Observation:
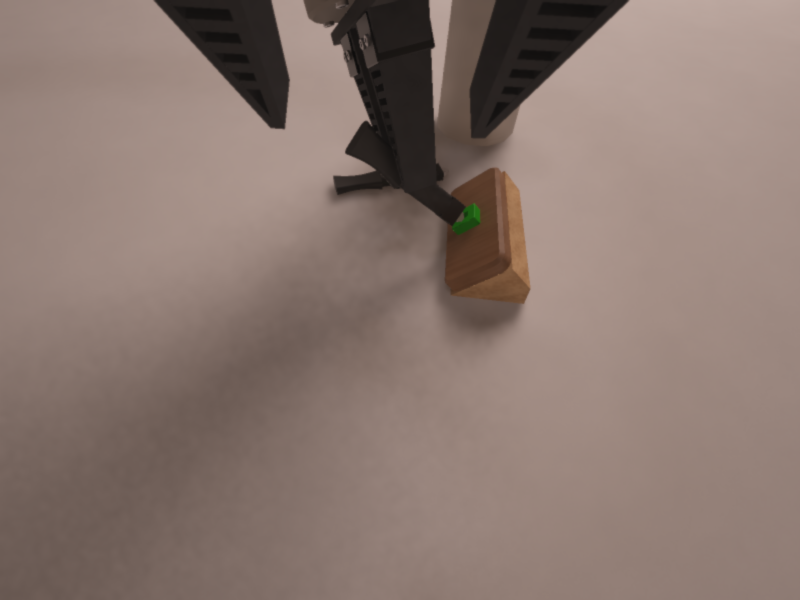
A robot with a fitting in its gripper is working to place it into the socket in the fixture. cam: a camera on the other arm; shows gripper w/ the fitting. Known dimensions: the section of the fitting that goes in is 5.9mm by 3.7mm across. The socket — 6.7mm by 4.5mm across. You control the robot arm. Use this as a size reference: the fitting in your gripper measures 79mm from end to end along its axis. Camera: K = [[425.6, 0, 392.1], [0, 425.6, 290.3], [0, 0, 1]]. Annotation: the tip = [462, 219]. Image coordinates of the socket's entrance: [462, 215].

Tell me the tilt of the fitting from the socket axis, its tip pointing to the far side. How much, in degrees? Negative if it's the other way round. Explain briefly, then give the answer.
If it were straight, the fitting would be seen about 58° from end-on
It's seen about 47° from end-on
Its tail end leans 58 - 47 = 11° to the near side, so its tip points to the far side
Answer: 11
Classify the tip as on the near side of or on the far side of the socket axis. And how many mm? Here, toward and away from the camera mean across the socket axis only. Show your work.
Tip at [462, 219], socket at [462, 215]
Gap along the axis ≈ 0.9 mm
Pushed straight in, it lands at [463, 220]
Its miss has a component of 3.2 px to the near side
Scale that way ≈ 0.95 px/mm
Offset = 3.2 / 0.95 = 3.4 mm
Answer: Near side, 3.4 mm
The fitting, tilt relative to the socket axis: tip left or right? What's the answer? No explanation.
Right
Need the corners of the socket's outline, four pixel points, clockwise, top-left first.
[458, 216], [468, 210], [468, 215], [457, 221]
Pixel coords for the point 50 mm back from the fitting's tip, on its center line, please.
[401, 172]
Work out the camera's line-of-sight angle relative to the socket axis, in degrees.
58°
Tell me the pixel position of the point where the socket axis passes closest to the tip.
[462, 214]
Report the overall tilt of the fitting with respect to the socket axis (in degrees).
14°
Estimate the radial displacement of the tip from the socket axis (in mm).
3.7 mm
